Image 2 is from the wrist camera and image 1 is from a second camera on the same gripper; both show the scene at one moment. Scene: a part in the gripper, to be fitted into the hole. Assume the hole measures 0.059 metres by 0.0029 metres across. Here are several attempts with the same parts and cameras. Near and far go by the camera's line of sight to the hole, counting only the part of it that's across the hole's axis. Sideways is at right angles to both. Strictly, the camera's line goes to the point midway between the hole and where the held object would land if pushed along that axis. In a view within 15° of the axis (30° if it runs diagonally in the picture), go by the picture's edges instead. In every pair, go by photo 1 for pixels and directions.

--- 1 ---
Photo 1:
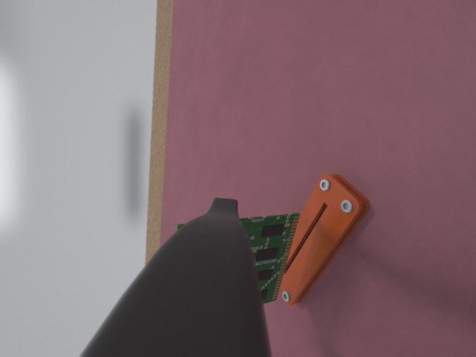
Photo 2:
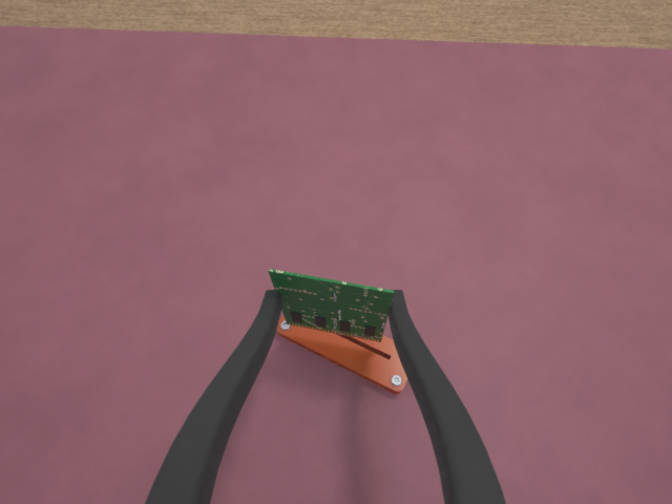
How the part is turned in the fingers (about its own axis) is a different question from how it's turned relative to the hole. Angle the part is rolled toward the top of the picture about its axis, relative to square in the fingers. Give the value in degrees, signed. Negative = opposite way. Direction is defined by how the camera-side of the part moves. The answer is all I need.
-11.2
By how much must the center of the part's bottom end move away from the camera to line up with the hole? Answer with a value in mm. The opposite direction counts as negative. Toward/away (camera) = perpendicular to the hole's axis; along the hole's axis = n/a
-3.2
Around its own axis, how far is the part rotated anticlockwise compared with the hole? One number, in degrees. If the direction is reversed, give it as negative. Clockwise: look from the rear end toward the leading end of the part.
15.3
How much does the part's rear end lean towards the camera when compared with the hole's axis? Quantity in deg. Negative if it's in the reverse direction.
0.0
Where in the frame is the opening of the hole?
(302, 241)

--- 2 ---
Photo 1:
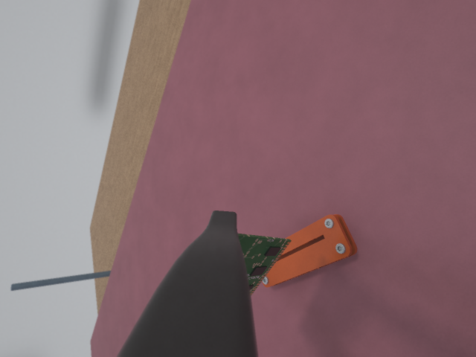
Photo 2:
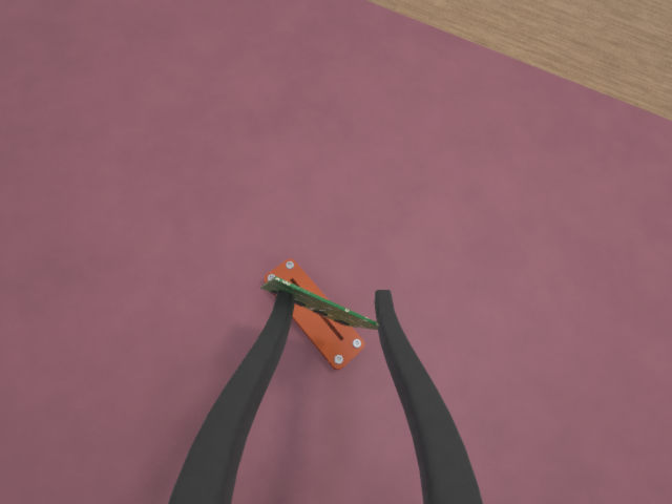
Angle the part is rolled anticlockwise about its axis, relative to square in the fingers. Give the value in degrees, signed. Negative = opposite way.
-23.1
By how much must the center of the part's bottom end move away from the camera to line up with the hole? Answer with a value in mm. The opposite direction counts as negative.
4.6
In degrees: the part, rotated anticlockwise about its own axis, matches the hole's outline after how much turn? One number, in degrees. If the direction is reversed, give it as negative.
-29.2
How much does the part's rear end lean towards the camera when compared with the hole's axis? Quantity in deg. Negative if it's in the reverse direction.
20.2
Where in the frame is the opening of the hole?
(293, 251)

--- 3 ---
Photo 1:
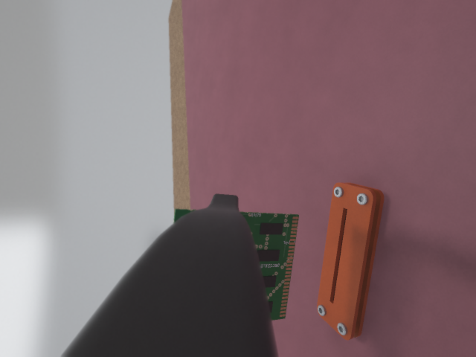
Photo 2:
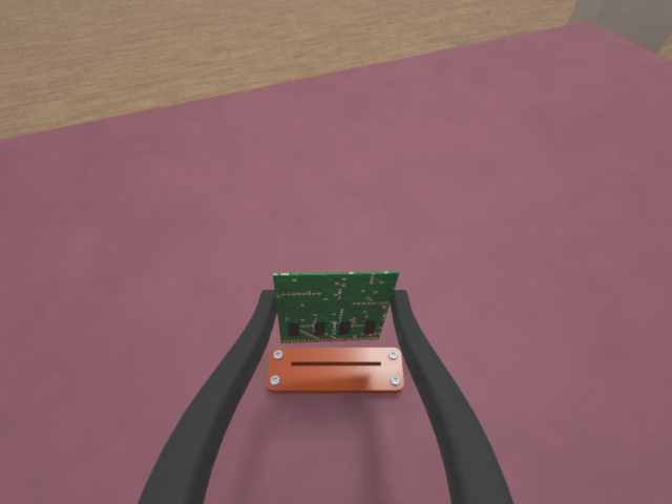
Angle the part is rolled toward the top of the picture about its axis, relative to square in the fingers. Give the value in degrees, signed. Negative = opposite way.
4.5
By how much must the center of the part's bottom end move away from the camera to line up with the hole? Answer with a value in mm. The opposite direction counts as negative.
-3.6
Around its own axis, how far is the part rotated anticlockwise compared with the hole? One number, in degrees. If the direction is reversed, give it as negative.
4.4
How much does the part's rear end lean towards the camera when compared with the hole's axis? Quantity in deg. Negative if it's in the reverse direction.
-0.5
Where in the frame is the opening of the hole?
(338, 256)
